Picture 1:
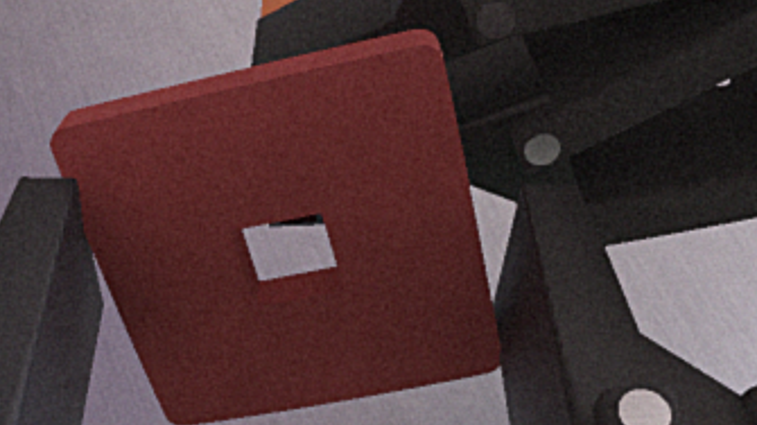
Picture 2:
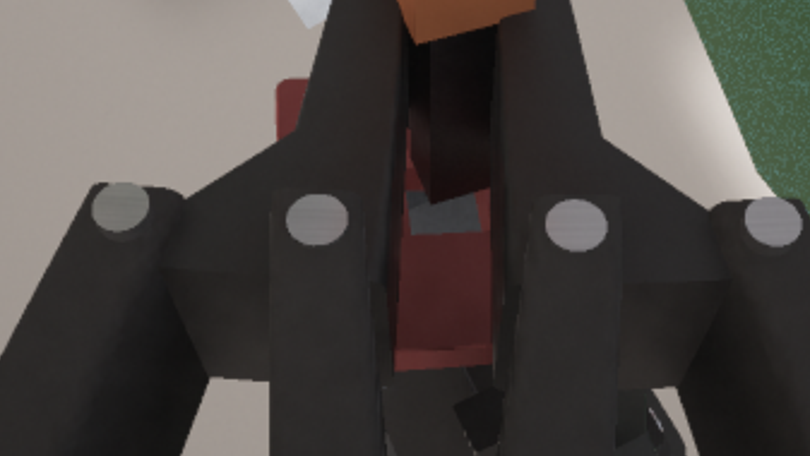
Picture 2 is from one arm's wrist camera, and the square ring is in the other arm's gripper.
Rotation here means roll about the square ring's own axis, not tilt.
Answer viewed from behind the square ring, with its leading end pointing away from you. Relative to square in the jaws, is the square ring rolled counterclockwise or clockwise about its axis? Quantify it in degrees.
15 degrees counterclockwise
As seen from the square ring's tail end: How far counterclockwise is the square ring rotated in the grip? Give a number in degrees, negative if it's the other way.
15
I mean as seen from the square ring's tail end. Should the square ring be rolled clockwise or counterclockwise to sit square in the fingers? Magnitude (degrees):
15 degrees clockwise
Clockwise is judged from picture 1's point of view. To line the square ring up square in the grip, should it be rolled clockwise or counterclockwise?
Clockwise
